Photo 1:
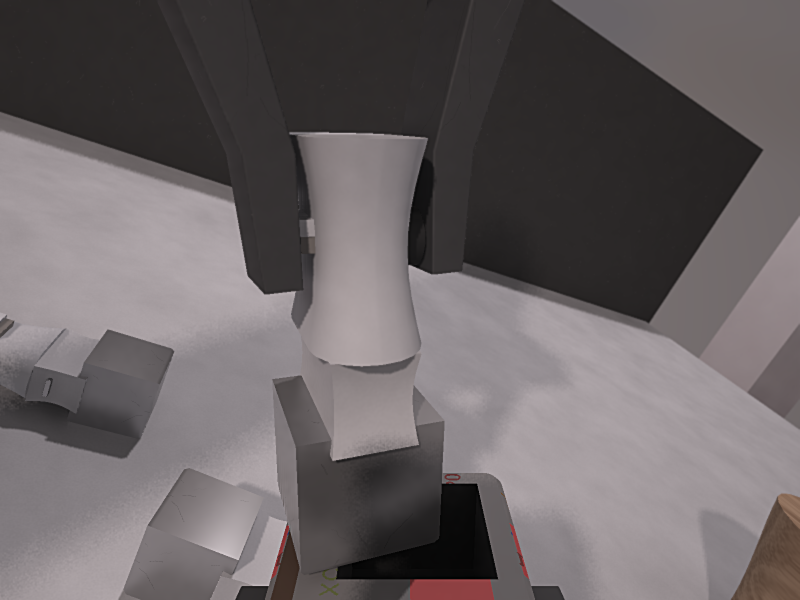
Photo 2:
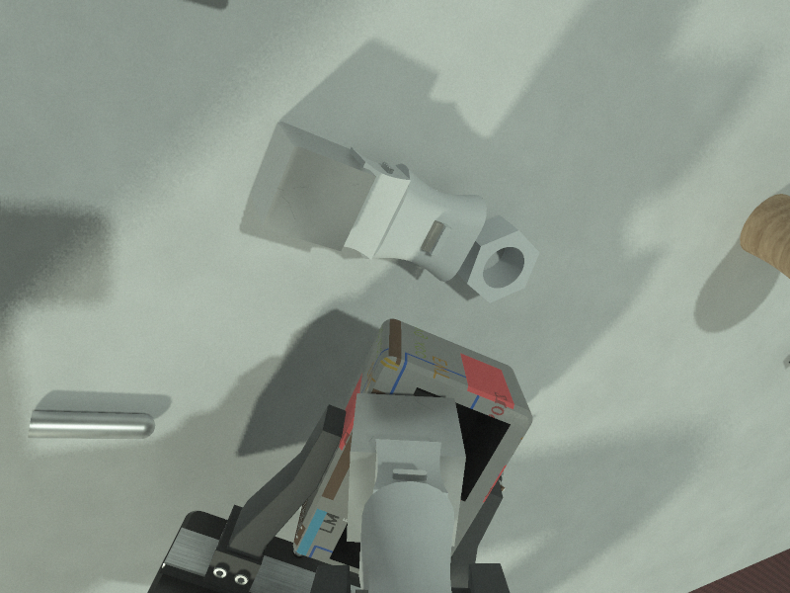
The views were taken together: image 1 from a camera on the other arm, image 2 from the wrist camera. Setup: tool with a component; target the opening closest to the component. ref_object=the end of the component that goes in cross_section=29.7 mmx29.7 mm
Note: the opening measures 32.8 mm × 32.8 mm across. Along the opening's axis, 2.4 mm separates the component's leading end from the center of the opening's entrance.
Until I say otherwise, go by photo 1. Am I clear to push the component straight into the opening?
Not yet. Roll the component 20.2° clockwise, as seen from its rear end. Shift the component 14.2 mm right. Then push it straight in.

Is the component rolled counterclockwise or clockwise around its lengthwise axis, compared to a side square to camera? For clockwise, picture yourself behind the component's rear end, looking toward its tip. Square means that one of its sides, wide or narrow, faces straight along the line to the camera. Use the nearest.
Counterclockwise

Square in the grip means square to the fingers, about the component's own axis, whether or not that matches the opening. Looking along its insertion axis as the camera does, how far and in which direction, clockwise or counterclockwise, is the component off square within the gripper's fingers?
It's 4.9° clockwise off square in the fingers.
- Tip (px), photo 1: (353, 515)
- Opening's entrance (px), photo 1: (415, 525)
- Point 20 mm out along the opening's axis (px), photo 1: (415, 448)
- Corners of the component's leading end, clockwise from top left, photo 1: (281, 491), (390, 469), (434, 542), (304, 575)
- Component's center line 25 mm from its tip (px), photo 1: (352, 418)
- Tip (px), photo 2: (402, 434)
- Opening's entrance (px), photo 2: (441, 446)
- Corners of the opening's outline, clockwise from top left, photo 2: (416, 387), (510, 424), (465, 501), (375, 468)
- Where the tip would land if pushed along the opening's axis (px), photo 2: (402, 430)
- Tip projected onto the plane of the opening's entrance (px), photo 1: (353, 524)
